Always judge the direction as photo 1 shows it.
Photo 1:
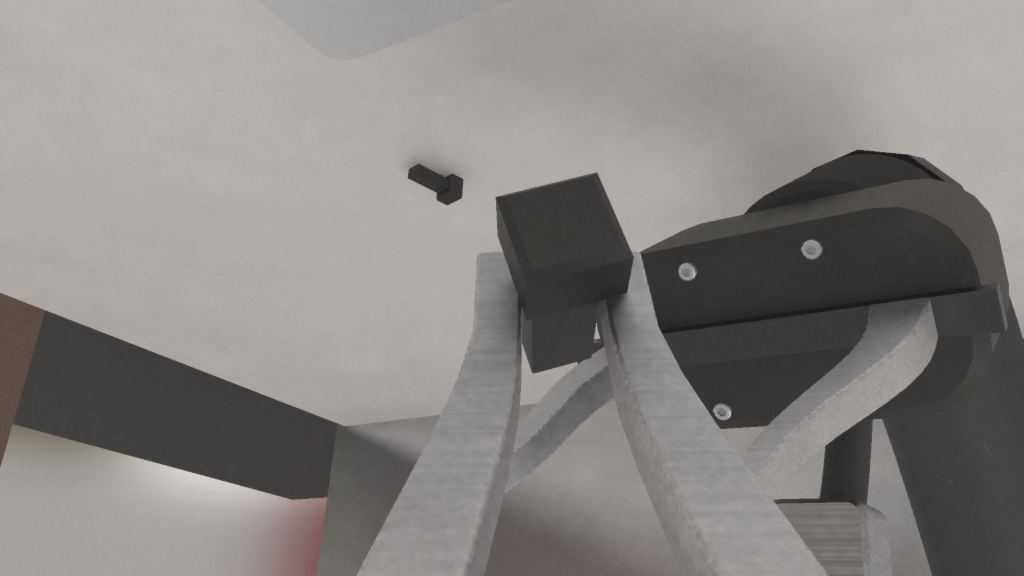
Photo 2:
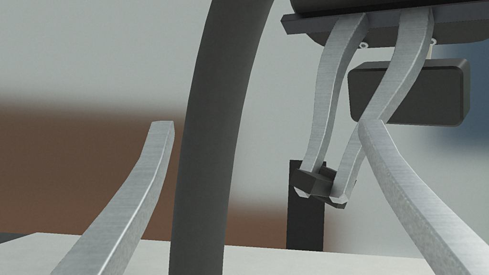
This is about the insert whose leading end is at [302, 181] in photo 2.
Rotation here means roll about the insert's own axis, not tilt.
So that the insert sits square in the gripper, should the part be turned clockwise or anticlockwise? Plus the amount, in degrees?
16 deg clockwise
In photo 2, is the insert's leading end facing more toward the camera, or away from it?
Toward
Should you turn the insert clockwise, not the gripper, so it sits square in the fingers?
Yes
